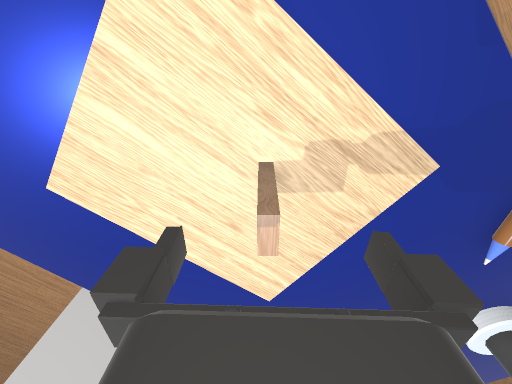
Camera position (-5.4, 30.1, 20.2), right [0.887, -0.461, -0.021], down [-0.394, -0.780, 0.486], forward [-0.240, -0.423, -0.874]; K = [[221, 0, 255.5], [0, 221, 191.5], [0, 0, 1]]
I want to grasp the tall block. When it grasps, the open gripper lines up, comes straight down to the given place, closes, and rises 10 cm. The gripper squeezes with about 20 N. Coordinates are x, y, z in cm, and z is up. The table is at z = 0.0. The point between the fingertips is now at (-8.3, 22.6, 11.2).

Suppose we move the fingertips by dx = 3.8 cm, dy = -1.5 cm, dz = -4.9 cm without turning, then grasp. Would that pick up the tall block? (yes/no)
no

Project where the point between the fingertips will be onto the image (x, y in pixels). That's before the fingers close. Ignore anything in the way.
(329, 192)

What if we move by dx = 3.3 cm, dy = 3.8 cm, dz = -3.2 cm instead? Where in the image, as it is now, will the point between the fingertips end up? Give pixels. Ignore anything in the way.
(297, 133)

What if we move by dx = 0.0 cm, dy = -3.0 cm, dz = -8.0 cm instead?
(284, 204)

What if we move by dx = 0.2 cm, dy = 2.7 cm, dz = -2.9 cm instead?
(256, 175)

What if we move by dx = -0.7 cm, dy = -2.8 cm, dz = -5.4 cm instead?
(278, 222)

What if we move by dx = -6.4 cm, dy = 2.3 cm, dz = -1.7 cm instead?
(165, 232)

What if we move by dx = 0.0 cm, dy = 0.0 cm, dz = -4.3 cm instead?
(272, 200)

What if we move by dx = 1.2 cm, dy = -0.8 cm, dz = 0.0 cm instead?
(302, 245)

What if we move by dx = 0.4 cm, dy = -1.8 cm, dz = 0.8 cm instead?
(297, 274)
